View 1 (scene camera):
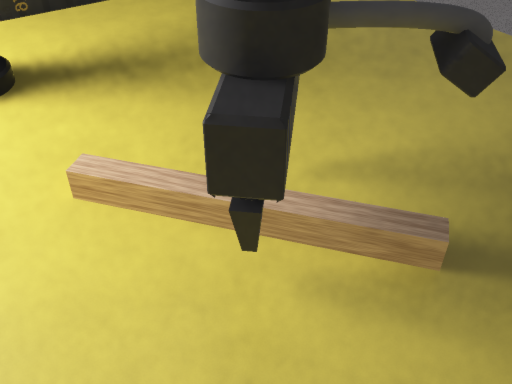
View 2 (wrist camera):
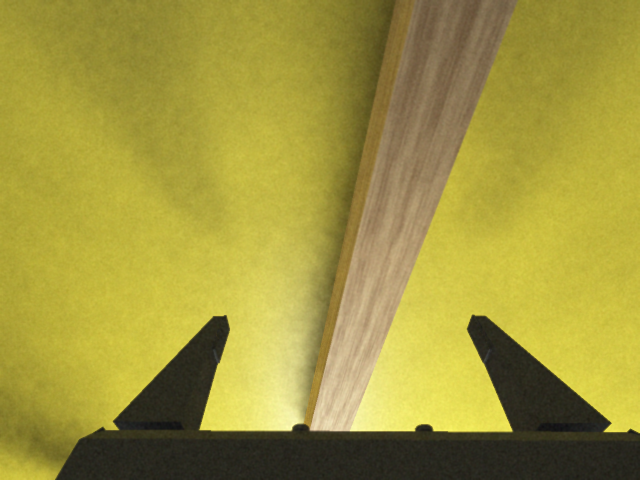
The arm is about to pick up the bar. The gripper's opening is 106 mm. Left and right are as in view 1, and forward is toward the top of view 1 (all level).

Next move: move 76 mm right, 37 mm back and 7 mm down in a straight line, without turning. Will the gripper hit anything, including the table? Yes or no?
No
